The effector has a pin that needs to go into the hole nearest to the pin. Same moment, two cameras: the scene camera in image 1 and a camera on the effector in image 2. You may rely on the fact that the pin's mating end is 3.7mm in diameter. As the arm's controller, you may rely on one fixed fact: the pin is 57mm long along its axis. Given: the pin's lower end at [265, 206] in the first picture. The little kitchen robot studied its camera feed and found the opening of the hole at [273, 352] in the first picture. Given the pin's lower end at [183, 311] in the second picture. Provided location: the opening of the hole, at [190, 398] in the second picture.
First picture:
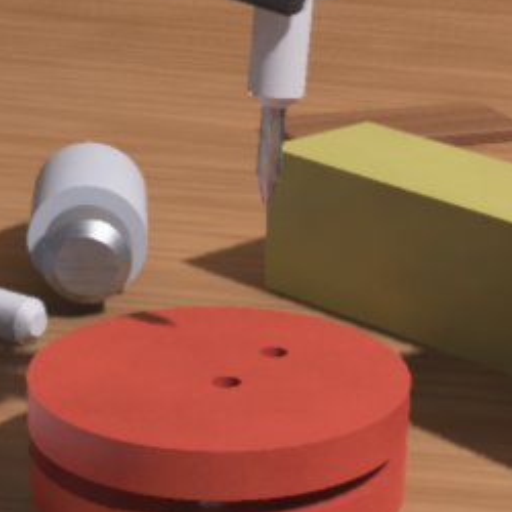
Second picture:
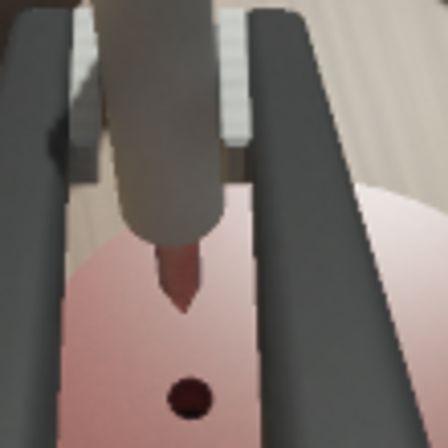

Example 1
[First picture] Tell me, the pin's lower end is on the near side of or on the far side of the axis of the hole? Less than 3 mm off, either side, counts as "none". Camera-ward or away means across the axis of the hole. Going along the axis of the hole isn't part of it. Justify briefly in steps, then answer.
The first picture: tip at [265, 206], hole at [273, 352]
The second picture: tip at [183, 311], hole at [190, 398]
Let g be the gap along the axis, d the offset away from the first picture's camera, and s the offset to the right in the first picture
s ≈ -1.7 mm
In the first picture it looks 22.4 mm out along the axis: 0.93 g + 0.37 d = 22.4
In the second picture it looks -0.8 mm across the axis (right is positive): -0.93 d - 0.37 s = -0.8
Solving: g = 23.5 mm, d = 1.5 mm
Final answer: none
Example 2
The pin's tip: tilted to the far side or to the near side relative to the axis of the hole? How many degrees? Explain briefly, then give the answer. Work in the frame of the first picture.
Tip at [265, 206]
20 mm back along its center line: [276, 79]
If it were straight, that would be at [267, 79]
The difference has a component of 1.3 px to the far side
At about 1.65 px/mm, that's 1.3 / 1.65 = 0.8 mm
Its back end leans asin(0.8 / 20) = 2° that way, so its tip points to the near side
Final answer: 2° to the near side
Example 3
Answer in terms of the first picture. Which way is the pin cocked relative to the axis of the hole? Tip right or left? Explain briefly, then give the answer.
Tip at [265, 206]
20 mm back along its center line: [276, 79]
If it were straight, that would be at [267, 79]
The difference has a component of 9.2 px right
At about 6.69 px/mm, that's 9.2 / 6.69 = 1.4 mm
Its back end leans asin(1.4 / 20) = 4° that way, so its tip points left
Final answer: left
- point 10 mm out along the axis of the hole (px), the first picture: [274, 292]
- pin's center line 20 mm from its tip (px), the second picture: [171, 188]
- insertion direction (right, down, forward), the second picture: [0.00, 0.54, 0.84]
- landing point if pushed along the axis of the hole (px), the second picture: [181, 419]
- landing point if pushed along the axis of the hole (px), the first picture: [262, 348]
